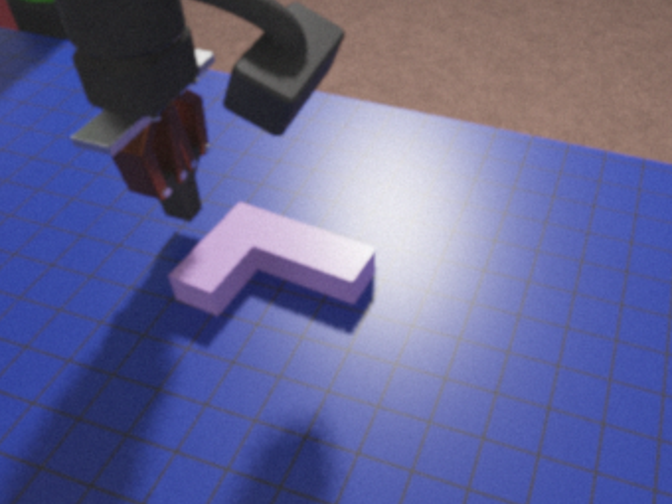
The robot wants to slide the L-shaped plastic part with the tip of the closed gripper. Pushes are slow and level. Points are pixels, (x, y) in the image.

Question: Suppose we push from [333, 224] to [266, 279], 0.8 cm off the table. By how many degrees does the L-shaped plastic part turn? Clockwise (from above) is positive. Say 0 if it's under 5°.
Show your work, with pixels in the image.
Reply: In the image, it goes mostly left.
The center of mass is at [271, 257].
The push's line passes below the center of mass.
Pushing left, below the center of mass, turns it clockwise.
Answer: 20
